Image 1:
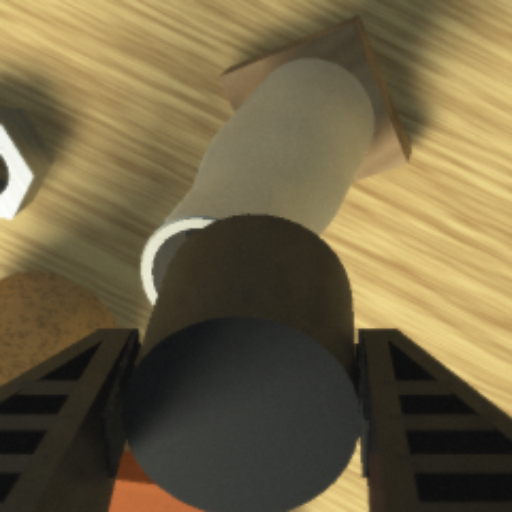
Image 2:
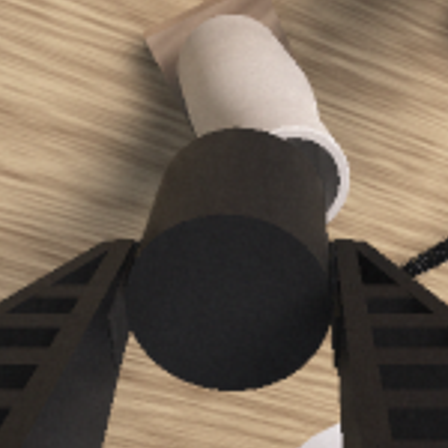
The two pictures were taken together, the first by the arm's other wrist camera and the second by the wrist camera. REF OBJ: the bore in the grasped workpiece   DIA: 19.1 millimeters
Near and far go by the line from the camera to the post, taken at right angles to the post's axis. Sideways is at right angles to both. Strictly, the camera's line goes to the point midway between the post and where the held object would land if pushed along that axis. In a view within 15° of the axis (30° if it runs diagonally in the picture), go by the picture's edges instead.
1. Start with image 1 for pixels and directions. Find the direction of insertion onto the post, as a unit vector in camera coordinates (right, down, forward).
[0.20, -0.49, 0.85]
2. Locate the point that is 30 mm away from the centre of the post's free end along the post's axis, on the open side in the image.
(117, 413)
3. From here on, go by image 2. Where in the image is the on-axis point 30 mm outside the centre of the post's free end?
(342, 283)
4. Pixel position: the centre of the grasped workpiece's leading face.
(242, 205)
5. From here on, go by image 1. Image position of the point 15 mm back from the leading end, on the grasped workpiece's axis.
(249, 365)
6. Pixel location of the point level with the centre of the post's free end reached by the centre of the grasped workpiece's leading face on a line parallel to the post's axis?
(267, 283)
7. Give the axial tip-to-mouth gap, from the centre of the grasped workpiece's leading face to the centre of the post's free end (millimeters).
5.2
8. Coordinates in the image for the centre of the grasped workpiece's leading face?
(257, 303)
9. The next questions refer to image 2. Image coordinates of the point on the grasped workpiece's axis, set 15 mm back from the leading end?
(235, 258)
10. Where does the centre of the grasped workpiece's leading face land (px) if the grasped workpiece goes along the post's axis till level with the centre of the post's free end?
(236, 191)
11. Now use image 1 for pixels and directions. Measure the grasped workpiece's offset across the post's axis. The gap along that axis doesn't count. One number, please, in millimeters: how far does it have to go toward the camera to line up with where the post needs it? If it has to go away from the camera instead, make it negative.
-4.2 mm
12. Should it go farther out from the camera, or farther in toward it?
Farther out from the camera, 4.2 mm.
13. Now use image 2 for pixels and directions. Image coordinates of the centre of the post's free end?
(291, 184)
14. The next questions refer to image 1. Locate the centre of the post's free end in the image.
(206, 280)
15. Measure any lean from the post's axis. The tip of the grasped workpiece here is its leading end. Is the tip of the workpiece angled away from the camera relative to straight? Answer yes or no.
yes
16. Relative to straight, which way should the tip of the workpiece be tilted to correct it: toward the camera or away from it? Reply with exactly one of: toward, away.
toward
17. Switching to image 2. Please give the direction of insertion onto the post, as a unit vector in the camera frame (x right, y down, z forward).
[-0.20, -0.43, 0.88]
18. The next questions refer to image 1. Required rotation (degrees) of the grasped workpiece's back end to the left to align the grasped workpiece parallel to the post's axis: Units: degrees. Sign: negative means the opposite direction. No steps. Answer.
9
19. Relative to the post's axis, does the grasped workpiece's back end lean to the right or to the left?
Right
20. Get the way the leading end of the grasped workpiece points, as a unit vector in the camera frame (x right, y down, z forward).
[0.00, -0.47, 0.88]
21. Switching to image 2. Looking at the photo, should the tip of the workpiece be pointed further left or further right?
It should be pointed further left.
